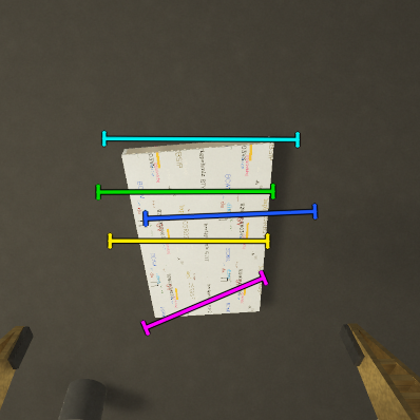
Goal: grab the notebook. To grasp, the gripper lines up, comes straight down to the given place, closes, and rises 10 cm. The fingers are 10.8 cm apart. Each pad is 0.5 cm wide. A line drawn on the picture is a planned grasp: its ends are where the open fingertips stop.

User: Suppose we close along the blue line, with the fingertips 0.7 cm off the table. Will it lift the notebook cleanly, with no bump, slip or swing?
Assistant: No.
